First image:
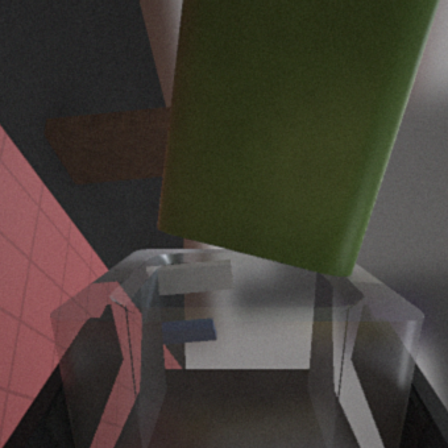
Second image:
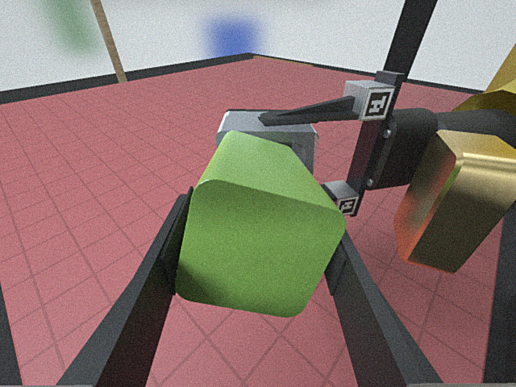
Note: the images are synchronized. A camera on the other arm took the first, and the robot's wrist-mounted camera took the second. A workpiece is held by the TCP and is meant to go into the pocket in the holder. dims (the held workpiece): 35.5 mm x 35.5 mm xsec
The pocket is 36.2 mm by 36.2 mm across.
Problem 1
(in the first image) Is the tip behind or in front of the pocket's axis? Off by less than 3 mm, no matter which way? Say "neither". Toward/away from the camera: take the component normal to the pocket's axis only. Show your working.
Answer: The first image: tip at [265, 239], pocket at [237, 273]
The second image: tip at [251, 172], pocket at [266, 177]
Let g be the gap along the axis, d the offset away from the first image's camera, and s the offset to the right in the first image
s ≈ 5.6 mm
In the first image it looks 6.8 mm out along the axis: 0.97 g + 0.24 d - 0.01 s = 6.8
In the second image it looks -7.0 mm across the axis (right is positive): -0.99 d + 0.14 s = -7.0
Solving: g = 5.1 mm, d = 7.9 mm
Answer: behind

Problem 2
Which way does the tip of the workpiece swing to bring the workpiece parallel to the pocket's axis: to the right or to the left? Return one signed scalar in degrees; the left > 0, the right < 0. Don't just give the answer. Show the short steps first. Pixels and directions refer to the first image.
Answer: Tip at [265, 239]
30 mm back along its center line: [302, 73]
If it were straight, that would be at [269, 70]
The difference has a component of 32.5 px to the right
At about 5.64 px/mm, that's 32.5 / 5.64 = 5.8 mm
Its back end leans asin(5.8 / 30) = 11° that way, so its tip points to the left
Answer: -11

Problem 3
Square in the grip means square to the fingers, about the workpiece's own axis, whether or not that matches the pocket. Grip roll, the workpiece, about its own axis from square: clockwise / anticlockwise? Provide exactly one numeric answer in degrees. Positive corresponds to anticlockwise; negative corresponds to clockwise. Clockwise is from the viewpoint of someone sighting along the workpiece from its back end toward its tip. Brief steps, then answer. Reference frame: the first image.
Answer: Across its tip, its midline runs from [186, 220] to [351, 261]
Square in the fingers, that would run from [180, 223] to [347, 256]
So it's rolled about 16° clockwise
Answer: -16

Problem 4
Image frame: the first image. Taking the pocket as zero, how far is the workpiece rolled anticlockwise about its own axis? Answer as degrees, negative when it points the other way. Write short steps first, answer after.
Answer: Across its tip, its midline runs from [186, 220] to [351, 261]
Matched to the pocket, that would run from [180, 223] to [347, 256]
So it's rolled about 16° clockwise
Answer: -16

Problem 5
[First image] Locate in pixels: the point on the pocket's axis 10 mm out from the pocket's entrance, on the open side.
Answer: [237, 219]

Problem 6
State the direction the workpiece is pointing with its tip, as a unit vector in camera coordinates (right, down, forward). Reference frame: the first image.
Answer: [-0.19, 0.91, 0.37]

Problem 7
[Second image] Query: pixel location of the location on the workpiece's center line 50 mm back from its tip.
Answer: [254, 222]

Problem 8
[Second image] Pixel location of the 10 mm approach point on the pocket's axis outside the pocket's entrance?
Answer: [266, 186]

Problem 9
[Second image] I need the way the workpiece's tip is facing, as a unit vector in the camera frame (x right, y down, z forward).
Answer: [-0.04, -0.40, 0.92]

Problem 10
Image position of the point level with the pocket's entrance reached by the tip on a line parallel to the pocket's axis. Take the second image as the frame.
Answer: [252, 167]

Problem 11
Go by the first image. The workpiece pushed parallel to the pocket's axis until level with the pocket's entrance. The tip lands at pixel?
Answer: [264, 264]
